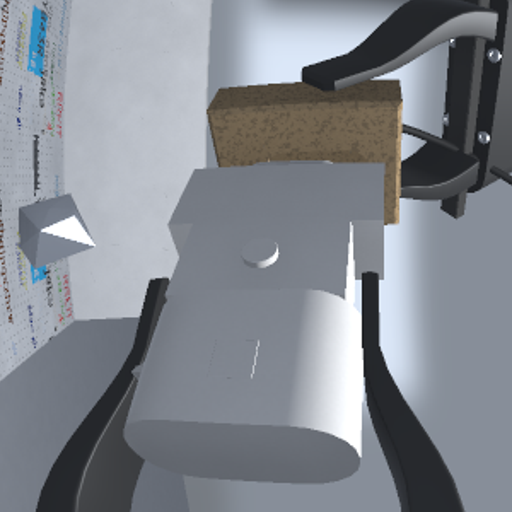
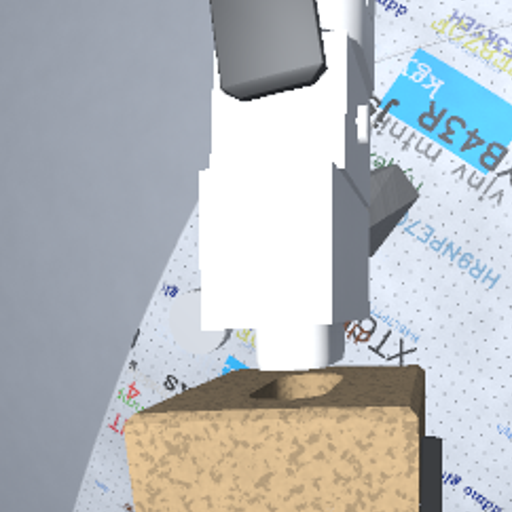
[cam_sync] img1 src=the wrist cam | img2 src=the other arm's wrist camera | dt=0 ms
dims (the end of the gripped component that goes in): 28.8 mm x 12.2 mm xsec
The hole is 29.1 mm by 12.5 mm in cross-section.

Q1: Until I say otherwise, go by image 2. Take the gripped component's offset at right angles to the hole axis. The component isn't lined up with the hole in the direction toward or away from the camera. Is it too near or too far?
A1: Too far
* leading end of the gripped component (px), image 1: (293, 178)
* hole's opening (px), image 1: (316, 170)
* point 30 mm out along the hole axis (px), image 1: (307, 240)
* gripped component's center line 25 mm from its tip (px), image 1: (279, 237)
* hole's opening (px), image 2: (299, 384)
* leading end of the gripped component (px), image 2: (304, 363)
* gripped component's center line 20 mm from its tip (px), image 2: (301, 250)
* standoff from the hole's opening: 3.0 mm
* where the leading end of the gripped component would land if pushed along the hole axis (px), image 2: (304, 379)
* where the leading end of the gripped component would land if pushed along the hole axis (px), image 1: (295, 172)
